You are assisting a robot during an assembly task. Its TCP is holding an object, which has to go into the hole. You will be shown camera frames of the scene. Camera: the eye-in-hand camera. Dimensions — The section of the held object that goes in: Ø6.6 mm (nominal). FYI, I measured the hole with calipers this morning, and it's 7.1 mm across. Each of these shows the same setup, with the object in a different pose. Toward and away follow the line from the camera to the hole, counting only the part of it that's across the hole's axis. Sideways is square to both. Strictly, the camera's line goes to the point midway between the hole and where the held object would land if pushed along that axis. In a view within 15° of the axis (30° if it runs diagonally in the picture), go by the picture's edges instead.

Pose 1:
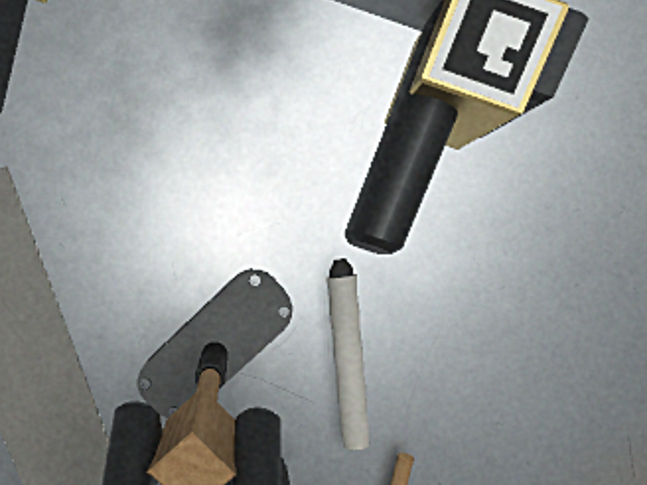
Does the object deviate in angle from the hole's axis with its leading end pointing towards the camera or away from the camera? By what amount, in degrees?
0°
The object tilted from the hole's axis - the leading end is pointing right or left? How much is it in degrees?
0°
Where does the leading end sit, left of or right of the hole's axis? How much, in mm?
0.0 mm
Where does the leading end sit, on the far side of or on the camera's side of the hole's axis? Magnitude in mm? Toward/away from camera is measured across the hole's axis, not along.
0.0 mm

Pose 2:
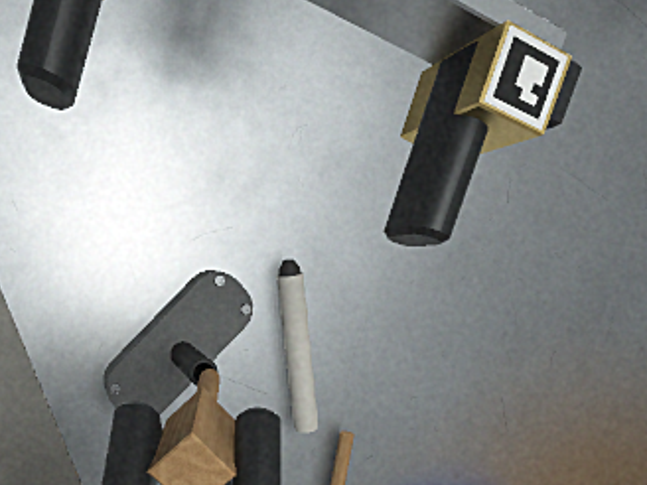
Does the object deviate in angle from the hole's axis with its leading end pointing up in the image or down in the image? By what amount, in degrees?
1° up
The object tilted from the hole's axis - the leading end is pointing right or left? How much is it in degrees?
18° right
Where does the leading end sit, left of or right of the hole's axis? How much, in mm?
0.0 mm
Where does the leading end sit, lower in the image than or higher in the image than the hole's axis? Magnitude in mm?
0.2 mm higher

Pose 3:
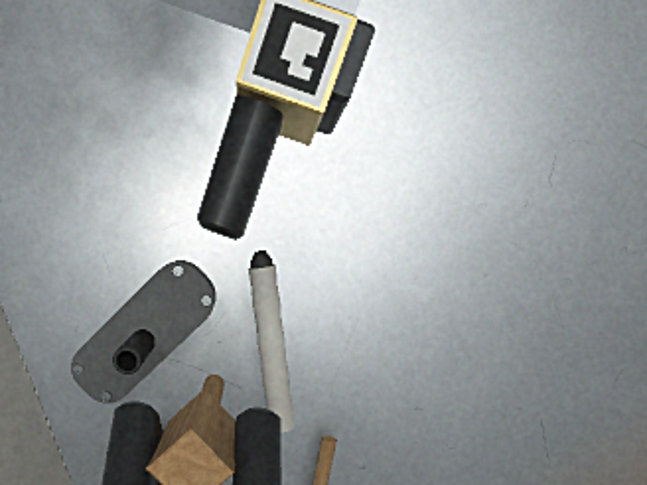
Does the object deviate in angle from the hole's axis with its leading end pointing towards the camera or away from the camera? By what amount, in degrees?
1° away
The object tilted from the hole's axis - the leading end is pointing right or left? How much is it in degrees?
2° right
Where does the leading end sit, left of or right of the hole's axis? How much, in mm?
29.9 mm right

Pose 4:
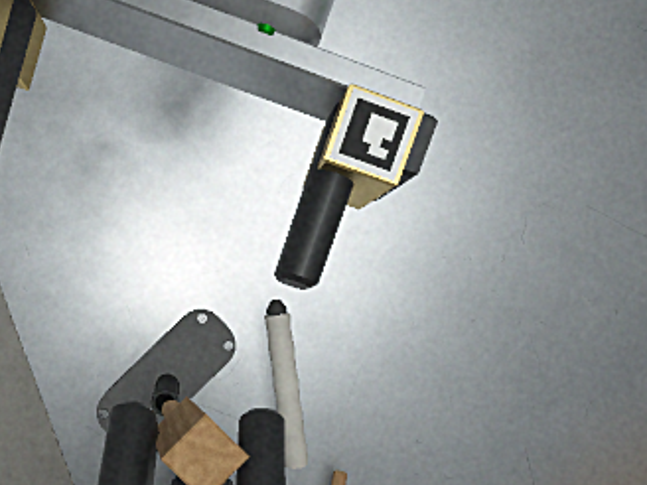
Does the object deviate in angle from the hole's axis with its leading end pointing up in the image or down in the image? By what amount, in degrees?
6° down
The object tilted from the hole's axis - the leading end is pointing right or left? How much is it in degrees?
7° left
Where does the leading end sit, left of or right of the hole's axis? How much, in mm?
3.0 mm right
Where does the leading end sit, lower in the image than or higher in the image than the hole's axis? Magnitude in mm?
3.1 mm higher
